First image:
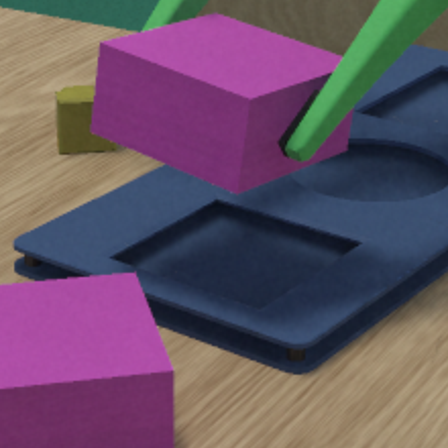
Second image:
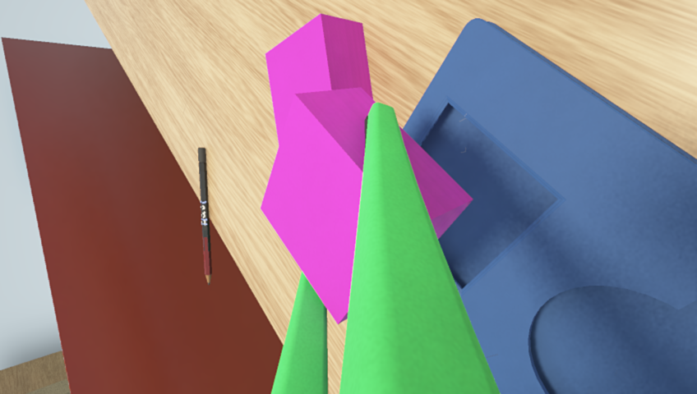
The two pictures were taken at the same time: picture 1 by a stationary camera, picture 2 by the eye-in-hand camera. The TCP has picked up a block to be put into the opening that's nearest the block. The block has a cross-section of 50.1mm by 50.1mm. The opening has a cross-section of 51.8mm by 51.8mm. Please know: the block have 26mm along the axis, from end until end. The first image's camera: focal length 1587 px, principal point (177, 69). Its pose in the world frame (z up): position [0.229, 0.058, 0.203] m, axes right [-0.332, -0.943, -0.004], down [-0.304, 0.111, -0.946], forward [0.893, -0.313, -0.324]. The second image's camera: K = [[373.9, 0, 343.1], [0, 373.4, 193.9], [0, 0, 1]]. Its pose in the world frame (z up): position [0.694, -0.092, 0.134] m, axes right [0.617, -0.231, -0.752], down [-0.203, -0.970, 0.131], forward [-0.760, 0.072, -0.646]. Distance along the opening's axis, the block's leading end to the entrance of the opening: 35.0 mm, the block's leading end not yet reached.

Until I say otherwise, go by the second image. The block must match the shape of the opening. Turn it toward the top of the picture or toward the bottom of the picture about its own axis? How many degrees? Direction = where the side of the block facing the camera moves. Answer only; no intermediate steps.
2 degrees up
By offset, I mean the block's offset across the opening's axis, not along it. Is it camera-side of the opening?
No.
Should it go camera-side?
Yes.
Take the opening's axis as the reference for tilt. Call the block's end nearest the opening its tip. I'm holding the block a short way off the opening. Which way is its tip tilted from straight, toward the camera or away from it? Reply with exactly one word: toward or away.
toward
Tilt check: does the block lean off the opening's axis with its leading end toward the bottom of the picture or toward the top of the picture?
up
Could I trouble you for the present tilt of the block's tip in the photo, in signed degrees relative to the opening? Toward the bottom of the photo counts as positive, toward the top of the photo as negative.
-7°
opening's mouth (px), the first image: (236, 247)
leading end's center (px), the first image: (219, 141)
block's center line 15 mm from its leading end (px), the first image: (226, 90)
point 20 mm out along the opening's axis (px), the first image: (237, 182)
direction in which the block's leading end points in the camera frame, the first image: [-0.12, 0.94, 0.32]
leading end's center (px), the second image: (377, 194)
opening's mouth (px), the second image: (453, 198)
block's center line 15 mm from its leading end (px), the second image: (344, 206)
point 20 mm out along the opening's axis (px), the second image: (421, 206)
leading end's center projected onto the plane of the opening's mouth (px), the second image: (438, 183)
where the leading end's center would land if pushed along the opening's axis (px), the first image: (219, 258)
